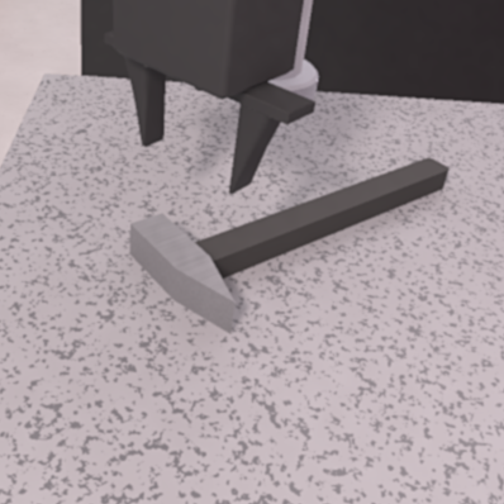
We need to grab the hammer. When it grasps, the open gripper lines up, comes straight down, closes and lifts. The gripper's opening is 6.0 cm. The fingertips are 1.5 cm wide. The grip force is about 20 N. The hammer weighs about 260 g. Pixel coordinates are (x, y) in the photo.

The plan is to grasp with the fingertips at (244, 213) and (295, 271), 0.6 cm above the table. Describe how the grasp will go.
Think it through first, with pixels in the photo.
Way in: clear.
The fingers overlap it by 1.0 cm from their tips.
Width at the pads: 2.0 cm
Once gripped, the pads press on it head-on.
Weight: about 260 g
Center of mass: (203, 256), 4.5 cm horizontally from the middle of where it's gripped
The pads can hold that.
Answer: It's held firmly, and lifts cleanly.
